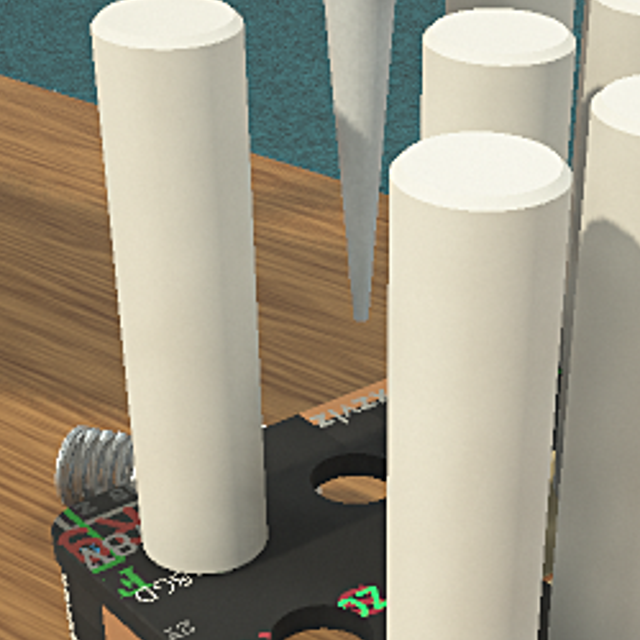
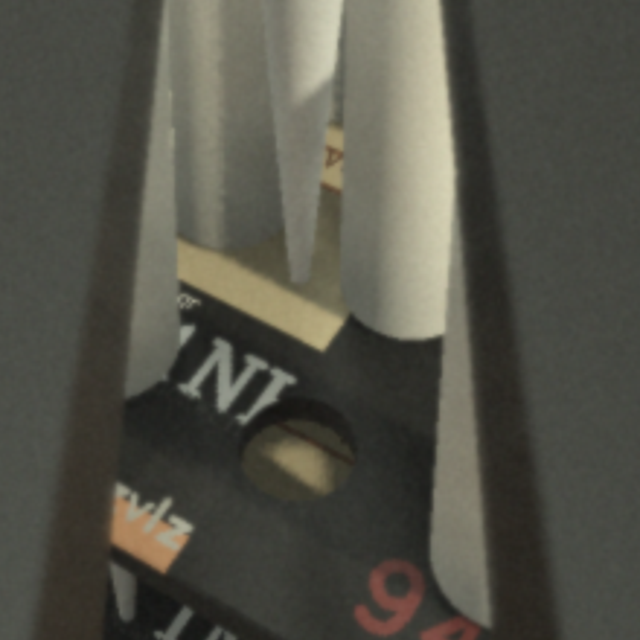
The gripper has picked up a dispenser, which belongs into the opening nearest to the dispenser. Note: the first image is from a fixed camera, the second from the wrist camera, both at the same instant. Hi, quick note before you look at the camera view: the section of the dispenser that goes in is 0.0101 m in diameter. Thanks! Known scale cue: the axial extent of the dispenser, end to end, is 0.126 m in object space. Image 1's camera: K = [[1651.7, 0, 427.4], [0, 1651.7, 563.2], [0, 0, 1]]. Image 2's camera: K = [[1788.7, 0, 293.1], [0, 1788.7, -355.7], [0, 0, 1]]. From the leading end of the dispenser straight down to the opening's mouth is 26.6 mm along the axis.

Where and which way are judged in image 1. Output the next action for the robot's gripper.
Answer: It's lined up and straight, so slide it straight in.
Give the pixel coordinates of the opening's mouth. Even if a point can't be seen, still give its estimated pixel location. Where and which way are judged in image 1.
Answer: (355, 477)
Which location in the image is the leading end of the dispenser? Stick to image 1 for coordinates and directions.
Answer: (360, 318)
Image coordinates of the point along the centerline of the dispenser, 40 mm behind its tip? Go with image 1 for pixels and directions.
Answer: (359, 29)
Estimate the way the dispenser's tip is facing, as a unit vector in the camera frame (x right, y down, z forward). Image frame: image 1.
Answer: [-0.02, 0.81, 0.59]
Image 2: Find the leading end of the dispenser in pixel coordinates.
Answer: (299, 276)
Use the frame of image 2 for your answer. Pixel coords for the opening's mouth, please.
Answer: (297, 447)
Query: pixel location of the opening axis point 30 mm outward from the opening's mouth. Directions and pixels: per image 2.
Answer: (299, 261)
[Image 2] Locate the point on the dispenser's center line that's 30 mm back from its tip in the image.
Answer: (301, 63)
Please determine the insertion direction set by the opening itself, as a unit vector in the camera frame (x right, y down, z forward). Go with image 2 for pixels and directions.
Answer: [0.00, 0.87, 0.48]
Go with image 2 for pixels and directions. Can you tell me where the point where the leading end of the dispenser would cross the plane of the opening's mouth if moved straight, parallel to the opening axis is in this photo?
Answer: (298, 440)
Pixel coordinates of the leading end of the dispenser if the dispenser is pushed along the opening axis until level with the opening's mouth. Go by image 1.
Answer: (361, 479)
